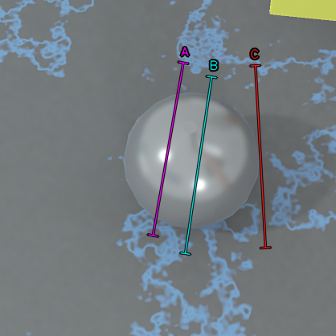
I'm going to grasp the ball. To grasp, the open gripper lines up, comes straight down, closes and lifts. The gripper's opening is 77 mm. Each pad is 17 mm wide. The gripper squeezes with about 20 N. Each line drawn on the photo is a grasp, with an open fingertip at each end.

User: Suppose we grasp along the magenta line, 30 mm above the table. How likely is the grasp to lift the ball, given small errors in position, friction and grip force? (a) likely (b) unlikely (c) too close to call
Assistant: a
